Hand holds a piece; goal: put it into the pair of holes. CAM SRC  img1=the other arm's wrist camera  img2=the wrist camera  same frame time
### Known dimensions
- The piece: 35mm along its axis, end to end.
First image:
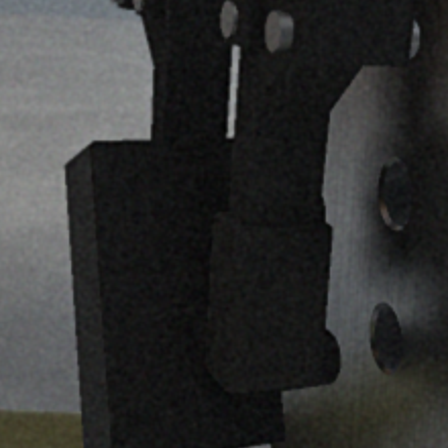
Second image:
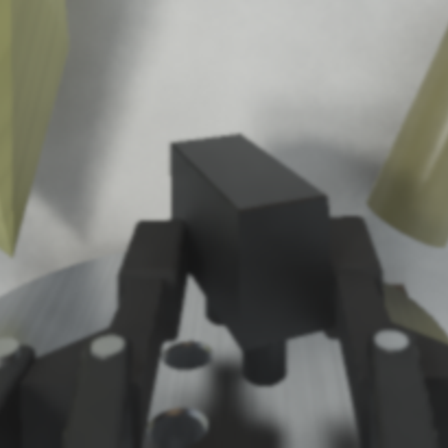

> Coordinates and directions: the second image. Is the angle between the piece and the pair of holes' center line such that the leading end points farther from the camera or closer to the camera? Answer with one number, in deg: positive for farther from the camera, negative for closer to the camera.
0
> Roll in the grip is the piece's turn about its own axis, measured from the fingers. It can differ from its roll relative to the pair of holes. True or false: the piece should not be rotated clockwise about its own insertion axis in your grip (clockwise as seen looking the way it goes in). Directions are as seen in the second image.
False
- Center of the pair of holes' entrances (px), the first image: (390, 266)
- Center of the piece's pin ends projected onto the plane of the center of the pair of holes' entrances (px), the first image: (353, 280)
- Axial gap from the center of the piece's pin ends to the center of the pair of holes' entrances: 5.1 mm
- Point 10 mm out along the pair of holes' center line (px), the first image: (327, 272)
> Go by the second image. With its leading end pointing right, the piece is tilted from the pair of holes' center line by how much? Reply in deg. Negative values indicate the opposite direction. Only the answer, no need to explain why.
0
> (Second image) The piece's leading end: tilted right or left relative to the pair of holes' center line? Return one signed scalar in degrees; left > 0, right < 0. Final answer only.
0
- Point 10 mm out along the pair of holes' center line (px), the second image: (182, 336)
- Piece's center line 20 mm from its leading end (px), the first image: (196, 295)
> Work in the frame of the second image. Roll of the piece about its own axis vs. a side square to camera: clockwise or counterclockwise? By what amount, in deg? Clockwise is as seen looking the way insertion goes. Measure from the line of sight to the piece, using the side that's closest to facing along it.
20 deg counterclockwise
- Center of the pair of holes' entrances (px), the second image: (183, 388)
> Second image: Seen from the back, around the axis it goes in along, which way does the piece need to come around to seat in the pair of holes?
Clockwise
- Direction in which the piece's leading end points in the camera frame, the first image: [0.86, -0.02, 0.51]
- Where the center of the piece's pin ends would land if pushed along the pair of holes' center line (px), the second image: (244, 370)
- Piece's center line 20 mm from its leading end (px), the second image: (241, 243)
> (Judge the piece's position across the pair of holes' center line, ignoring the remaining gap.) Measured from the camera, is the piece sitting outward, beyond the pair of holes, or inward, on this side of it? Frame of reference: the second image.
Outward
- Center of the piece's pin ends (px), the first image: (323, 283)
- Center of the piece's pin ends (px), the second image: (243, 344)
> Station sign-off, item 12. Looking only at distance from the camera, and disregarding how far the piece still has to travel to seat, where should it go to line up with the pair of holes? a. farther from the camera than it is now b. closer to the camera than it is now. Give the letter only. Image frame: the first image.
b
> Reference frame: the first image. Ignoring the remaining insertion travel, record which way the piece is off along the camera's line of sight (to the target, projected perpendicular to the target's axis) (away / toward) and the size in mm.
Away, 12.7 mm
